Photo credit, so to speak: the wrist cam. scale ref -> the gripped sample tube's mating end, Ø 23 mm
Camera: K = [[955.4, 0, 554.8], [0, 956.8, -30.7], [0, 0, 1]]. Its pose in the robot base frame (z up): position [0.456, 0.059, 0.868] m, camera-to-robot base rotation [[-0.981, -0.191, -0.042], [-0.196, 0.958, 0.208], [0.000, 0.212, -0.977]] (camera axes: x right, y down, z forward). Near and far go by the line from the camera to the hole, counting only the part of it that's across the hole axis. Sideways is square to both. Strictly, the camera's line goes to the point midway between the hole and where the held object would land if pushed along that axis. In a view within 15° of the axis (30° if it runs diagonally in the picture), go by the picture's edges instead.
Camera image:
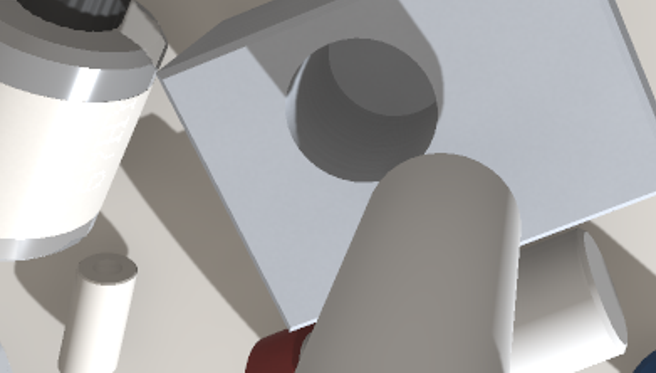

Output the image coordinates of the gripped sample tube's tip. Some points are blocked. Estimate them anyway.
[443, 222]
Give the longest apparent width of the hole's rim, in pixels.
153 px
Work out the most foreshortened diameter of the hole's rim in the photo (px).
142 px
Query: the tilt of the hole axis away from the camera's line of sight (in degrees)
23°
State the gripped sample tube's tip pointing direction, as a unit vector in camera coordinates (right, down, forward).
[0.00, -0.21, 0.98]
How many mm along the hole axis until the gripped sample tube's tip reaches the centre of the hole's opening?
9 mm
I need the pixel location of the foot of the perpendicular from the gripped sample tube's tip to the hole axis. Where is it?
[349, 134]
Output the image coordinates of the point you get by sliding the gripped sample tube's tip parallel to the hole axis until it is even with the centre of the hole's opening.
[450, 195]
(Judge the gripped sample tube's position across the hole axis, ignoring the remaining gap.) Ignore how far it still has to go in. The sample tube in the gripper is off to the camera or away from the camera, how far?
Away from the camera, 8 mm.
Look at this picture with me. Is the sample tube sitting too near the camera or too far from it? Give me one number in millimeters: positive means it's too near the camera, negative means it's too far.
-8 mm
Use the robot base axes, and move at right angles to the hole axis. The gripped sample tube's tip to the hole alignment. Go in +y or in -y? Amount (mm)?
-y, 11 mm
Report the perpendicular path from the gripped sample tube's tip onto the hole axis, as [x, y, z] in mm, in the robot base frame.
[15.9, -11.1, 0.0]
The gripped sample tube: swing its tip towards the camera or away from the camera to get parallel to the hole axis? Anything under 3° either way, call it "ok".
ok
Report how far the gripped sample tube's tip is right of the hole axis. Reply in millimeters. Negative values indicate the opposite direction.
18
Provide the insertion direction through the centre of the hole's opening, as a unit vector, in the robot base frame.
[0.00, 0.00, -1.00]
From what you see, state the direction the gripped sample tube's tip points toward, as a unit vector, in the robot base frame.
[0.00, 0.00, -1.00]
